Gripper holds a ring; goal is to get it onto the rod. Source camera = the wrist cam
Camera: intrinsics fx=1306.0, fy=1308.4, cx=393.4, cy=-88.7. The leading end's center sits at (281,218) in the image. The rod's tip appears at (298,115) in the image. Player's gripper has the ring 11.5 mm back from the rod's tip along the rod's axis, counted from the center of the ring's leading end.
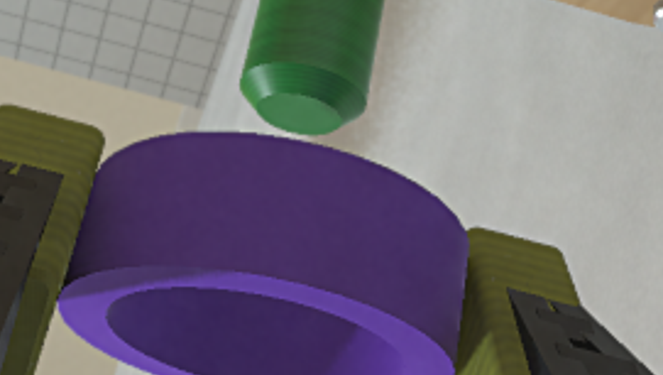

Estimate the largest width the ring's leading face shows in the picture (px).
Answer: 377
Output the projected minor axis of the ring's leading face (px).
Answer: 148
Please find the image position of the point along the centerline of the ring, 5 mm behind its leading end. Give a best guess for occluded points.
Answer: (268,281)
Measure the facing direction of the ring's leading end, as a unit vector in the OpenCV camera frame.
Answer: [0.14, -0.80, 0.59]
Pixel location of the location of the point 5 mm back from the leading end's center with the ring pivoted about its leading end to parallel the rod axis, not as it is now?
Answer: (268,281)
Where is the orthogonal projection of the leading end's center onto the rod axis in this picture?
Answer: (272,241)
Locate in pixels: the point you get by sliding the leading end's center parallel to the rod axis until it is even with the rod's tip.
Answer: (308,88)
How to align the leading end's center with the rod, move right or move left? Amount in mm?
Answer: 0.4 mm left
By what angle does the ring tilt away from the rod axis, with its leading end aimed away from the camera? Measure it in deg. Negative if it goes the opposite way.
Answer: 0
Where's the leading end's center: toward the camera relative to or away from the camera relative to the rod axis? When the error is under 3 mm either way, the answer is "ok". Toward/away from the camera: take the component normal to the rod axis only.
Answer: toward
